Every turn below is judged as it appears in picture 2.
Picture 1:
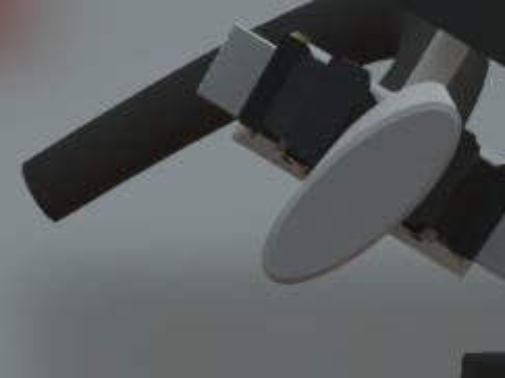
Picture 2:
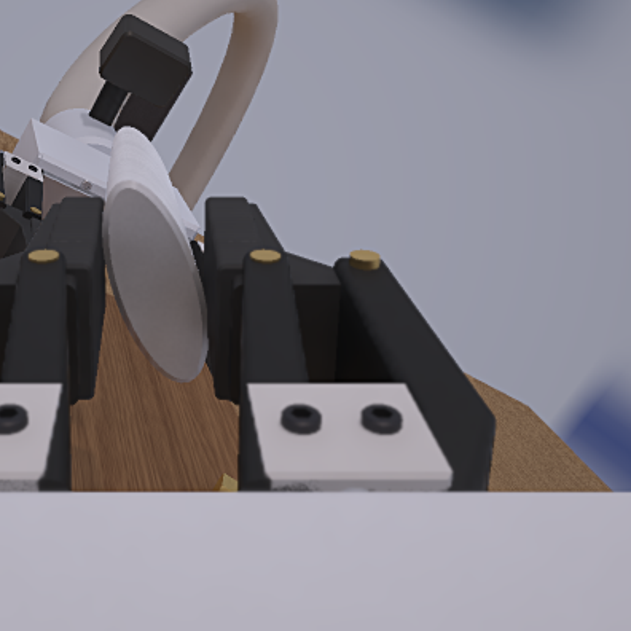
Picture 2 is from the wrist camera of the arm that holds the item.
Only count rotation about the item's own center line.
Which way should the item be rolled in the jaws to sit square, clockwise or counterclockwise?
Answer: Clockwise
